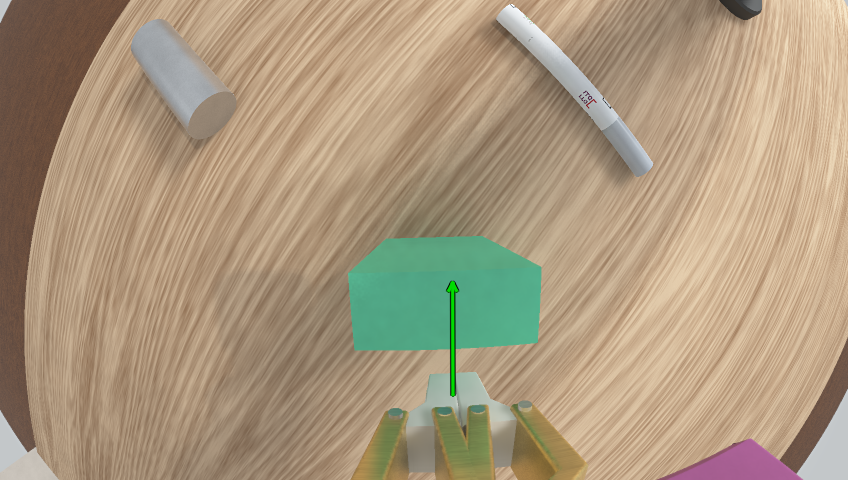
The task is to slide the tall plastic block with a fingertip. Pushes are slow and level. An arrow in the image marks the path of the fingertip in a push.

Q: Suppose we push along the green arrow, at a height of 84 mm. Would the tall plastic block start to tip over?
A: Yes
